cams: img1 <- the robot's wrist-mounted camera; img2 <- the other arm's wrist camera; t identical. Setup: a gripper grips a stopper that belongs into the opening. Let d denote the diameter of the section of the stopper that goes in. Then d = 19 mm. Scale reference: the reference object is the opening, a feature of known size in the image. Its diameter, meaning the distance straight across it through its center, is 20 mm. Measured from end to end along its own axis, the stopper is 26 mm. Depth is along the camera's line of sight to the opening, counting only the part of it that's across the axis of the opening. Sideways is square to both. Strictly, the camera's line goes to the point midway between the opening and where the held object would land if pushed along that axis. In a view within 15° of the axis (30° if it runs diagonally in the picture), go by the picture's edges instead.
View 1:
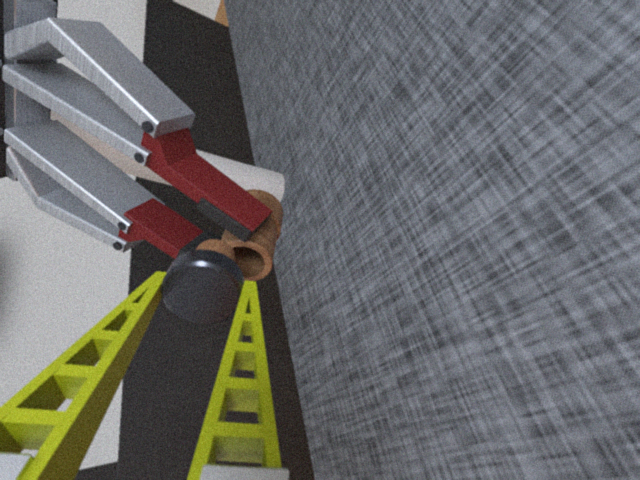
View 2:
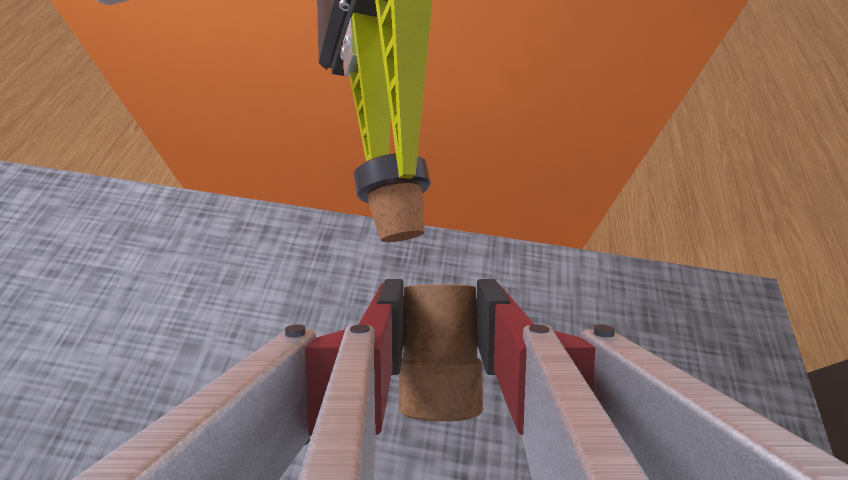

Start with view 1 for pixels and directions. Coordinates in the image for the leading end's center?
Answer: (215, 256)

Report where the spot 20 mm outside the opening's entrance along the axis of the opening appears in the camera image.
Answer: (235, 294)

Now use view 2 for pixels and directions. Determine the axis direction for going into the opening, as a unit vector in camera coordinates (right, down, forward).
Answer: [0.00, 0.98, -0.19]

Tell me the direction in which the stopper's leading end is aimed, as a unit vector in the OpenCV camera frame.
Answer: [0.19, 0.97, -0.17]

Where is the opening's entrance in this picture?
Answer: (439, 287)

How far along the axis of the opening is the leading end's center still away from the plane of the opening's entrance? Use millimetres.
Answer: 16.4 mm

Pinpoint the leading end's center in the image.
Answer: (402, 236)

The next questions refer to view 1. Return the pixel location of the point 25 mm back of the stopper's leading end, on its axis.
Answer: (201, 295)

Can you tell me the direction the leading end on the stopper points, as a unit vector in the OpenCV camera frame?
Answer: [-0.08, -0.49, 0.87]

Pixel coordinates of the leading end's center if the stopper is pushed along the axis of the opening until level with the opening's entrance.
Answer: (224, 231)

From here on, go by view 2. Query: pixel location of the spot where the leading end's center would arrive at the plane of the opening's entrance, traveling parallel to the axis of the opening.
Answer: (402, 284)

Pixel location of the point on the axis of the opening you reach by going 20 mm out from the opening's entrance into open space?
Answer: (439, 234)

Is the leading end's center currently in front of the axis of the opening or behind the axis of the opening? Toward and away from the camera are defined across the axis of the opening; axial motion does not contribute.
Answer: In front

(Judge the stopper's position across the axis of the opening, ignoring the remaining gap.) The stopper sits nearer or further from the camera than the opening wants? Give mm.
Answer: Nearer, 14.2 mm.

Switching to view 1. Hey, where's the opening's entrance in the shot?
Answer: (243, 262)

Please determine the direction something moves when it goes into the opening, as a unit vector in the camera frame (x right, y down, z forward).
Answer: [0.01, -0.63, 0.78]
